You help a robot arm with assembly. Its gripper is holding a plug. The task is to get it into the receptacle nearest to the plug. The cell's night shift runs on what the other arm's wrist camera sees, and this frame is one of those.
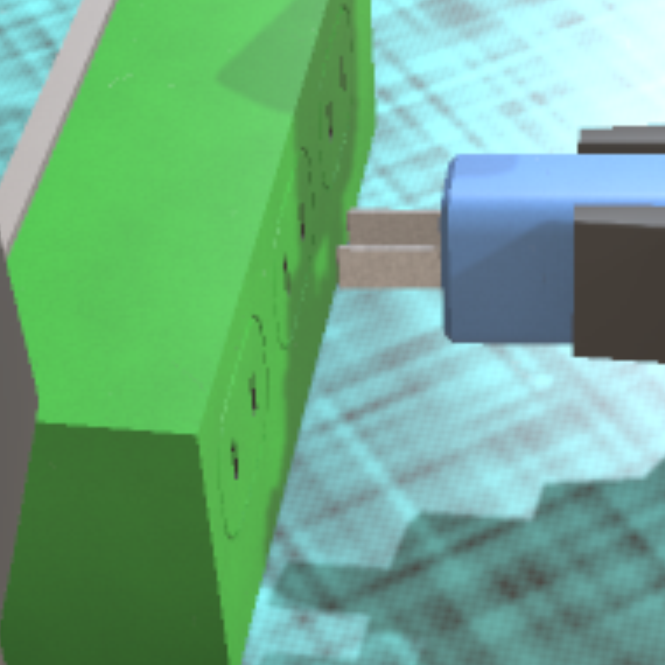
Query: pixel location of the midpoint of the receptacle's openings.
(294, 248)

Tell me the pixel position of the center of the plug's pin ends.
(342, 247)

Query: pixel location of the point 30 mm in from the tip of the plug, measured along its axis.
(543, 249)

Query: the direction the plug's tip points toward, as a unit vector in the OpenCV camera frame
[-0.99, -0.01, 0.12]

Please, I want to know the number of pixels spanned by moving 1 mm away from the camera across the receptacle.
1.2

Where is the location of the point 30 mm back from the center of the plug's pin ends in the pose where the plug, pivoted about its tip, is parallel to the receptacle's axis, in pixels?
(542, 261)

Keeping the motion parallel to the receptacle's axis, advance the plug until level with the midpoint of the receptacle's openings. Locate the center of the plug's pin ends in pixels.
(295, 244)

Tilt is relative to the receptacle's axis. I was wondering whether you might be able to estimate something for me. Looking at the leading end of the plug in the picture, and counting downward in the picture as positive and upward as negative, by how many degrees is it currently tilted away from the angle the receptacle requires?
+3°

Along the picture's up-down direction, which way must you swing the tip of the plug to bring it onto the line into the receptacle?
Upward

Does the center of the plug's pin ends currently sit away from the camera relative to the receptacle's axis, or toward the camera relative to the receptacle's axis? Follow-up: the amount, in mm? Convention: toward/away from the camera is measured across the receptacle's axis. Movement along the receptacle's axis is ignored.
Can't tell exactly from this view: somewhere between 10.0 mm toward and 2.0 mm away. A closer look or another angle would help.

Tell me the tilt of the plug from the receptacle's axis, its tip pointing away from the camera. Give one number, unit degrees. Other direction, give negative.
-1

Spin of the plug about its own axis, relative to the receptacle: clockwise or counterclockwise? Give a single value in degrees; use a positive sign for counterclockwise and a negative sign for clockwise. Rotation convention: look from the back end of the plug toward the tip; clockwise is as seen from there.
-15

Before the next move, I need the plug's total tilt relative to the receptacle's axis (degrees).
4°
